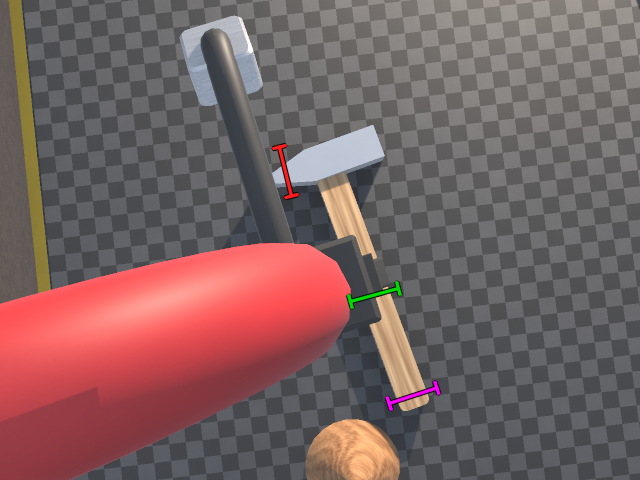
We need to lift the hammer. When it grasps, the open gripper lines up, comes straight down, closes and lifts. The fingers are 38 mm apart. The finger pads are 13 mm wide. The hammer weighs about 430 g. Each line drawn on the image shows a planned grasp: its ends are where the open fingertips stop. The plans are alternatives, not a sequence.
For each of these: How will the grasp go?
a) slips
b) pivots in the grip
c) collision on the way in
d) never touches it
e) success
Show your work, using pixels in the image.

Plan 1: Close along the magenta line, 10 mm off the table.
Open fingertips: [389, 403] and [436, 387]
Way in: clear.
The fingers overlap it by 9 mm from their tips.
Width at the pads: 22 mm
Once gripped, the pads press on it head-on.
Weight: about 430 g
Center of mass: [334, 174], 179 mm horizontally from the middle of where it's gripped
That's more twist than the pads can resist.
Answer: b

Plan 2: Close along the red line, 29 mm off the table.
Open fingertips: [279, 147] and [291, 196]
Way in: clear.
Between the pads: nothing. They close 4 mm short of it.
Answer: d
